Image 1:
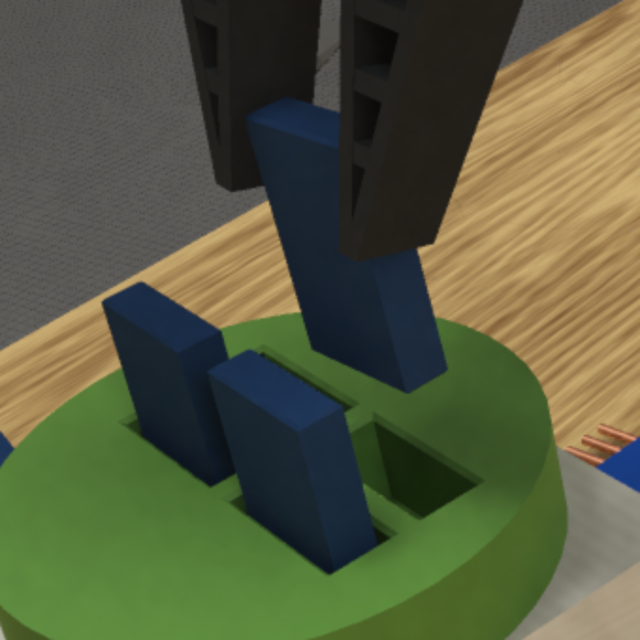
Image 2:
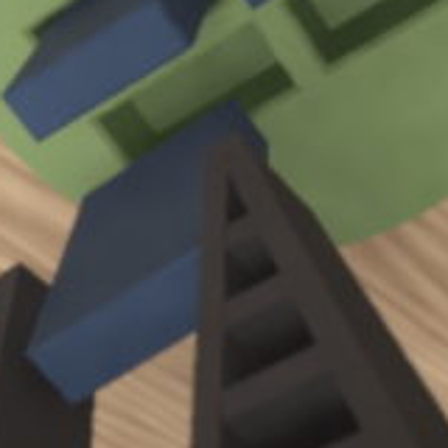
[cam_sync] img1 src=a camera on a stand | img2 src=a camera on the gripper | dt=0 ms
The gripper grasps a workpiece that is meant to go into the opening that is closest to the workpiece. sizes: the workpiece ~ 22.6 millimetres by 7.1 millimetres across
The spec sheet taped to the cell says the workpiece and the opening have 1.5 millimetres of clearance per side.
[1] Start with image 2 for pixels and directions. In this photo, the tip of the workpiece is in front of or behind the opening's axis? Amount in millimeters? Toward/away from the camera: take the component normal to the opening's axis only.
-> behind, 1.1 mm
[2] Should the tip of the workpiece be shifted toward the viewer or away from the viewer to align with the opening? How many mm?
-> toward, 1.1 mm
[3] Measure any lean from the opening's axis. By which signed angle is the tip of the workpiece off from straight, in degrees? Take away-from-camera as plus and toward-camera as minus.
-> +3°
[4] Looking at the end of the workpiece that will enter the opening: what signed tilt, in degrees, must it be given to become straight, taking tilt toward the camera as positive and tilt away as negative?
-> 3°
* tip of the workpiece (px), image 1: [379, 362]
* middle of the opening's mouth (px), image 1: [394, 464]
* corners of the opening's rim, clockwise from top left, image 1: [315, 447], [372, 415], [477, 481], [419, 516]
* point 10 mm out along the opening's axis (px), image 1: [380, 405]
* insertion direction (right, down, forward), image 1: [0.16, 0.84, 0.51]
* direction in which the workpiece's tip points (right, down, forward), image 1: [0.20, 0.87, 0.46]
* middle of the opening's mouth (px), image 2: [194, 104]
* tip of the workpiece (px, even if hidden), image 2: [175, 167]
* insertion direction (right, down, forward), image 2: [0.12, -0.41, 0.90]
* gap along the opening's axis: 17.0 mm
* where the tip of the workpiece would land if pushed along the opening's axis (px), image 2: [193, 112]
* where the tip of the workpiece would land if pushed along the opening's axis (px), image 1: [402, 463]
